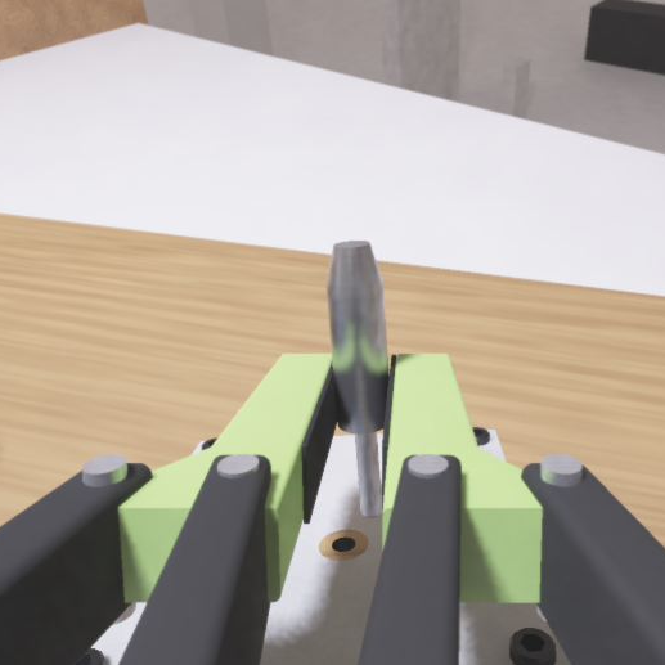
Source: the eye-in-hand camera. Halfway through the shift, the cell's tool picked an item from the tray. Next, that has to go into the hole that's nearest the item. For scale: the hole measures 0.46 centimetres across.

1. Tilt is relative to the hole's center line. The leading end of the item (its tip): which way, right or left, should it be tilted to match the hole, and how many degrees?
Left, 2°
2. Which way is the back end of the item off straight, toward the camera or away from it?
Toward the camera, by 2°.
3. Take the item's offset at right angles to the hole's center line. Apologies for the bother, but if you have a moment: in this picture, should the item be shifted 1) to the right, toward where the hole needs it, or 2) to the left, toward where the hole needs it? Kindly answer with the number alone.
2
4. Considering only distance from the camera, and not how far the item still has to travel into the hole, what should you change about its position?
Move it farther from the camera
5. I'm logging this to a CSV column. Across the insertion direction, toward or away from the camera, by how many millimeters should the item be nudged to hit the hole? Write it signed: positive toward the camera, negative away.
-4
